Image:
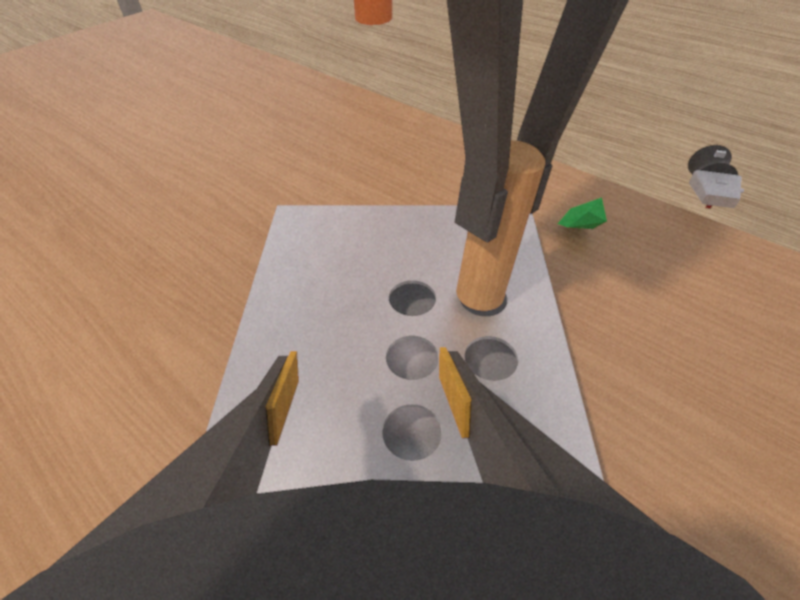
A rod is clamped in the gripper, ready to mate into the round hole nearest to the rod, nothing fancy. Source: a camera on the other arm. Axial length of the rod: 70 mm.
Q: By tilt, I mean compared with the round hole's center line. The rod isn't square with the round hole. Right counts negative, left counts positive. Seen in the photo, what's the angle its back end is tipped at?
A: -3°
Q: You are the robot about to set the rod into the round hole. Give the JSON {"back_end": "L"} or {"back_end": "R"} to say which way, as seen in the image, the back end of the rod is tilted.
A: {"back_end": "R"}
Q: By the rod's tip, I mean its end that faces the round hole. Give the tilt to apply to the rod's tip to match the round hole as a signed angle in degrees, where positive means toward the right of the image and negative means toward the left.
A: +3°
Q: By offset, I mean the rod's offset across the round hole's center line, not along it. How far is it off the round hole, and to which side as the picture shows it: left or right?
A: 2 mm to the left
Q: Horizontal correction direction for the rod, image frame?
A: right
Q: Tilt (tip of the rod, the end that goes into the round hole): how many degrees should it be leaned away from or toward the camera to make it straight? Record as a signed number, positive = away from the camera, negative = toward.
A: 4°
